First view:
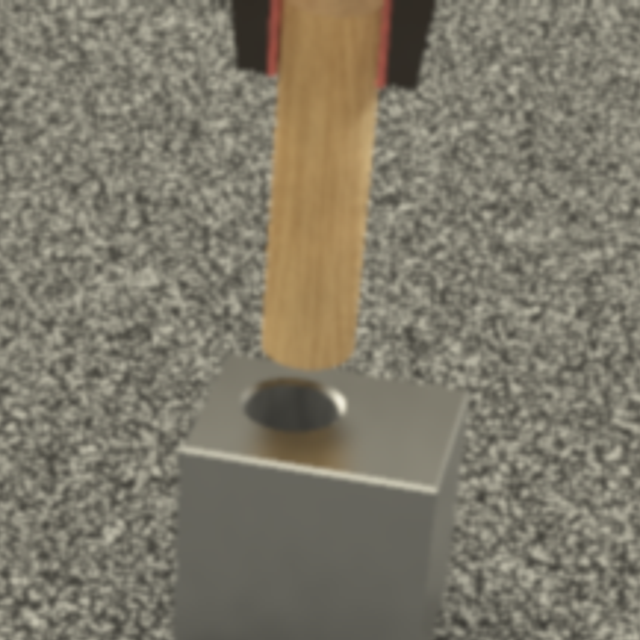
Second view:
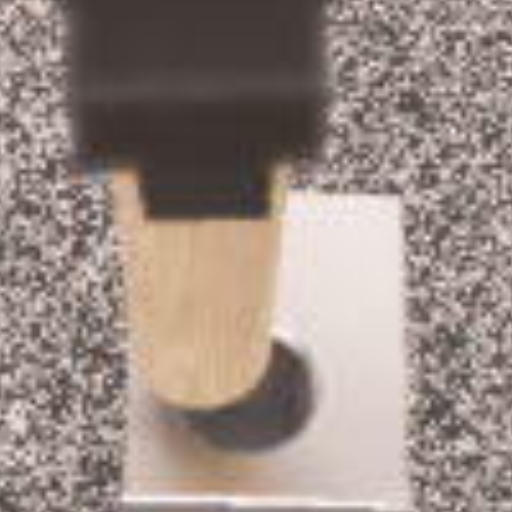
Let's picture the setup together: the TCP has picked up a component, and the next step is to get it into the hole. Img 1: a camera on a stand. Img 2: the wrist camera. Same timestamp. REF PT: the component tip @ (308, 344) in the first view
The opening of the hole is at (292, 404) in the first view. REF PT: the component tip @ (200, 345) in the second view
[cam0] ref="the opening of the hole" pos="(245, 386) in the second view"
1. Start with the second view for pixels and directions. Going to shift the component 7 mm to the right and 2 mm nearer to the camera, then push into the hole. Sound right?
No. Tilt the component's tail end 2° to the left, pivoting on its leading end. Then make that move, and push it straight in.
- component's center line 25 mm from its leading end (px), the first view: (315, 247)
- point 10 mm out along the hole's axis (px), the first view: (294, 366)
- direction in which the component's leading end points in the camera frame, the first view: [-0.02, 0.76, 0.65]
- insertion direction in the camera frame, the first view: [-0.02, 0.79, 0.62]
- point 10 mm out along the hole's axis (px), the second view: (245, 360)
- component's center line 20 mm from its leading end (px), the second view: (200, 283)
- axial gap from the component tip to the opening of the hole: 12 mm
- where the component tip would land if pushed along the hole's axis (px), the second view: (203, 377)
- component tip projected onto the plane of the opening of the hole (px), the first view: (304, 391)
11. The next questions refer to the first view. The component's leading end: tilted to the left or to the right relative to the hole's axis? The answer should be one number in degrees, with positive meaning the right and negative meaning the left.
0
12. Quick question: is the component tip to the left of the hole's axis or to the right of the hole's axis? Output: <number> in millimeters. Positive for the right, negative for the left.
3
